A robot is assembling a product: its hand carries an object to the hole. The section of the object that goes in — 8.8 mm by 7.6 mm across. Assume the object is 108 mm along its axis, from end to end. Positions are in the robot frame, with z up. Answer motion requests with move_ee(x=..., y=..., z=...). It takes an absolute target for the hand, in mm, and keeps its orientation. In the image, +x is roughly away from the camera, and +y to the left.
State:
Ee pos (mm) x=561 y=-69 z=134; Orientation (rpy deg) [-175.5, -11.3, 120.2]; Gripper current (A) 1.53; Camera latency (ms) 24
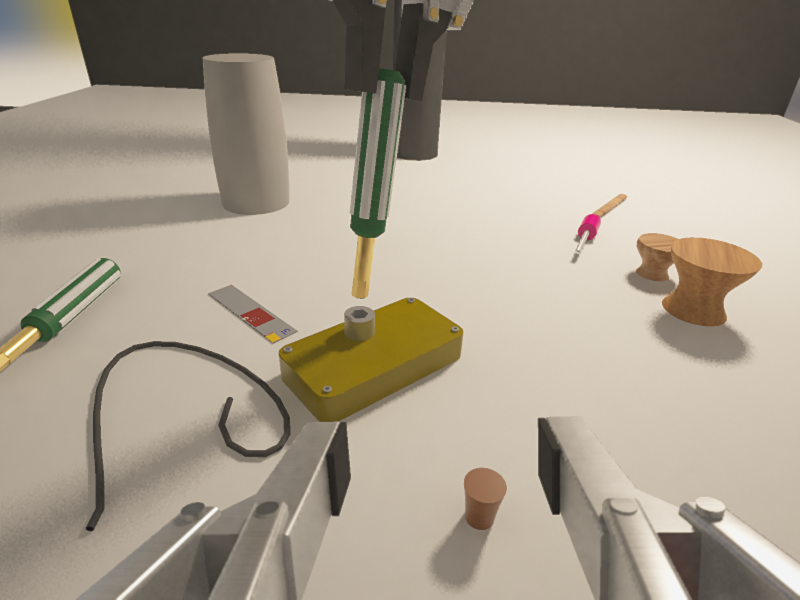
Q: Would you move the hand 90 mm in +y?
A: move_ee(x=561, y=21, z=134)

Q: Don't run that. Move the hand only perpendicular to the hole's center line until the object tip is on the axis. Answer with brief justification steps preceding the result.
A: Now at x=561 y=-69 z=134
Move by x=-2 y=0 z=0
x: 561 - 2 = 559
y: -69 + 0 = -69
z: 134 + 0 = 134
Answer: move_ee(x=559, y=-69, z=134)
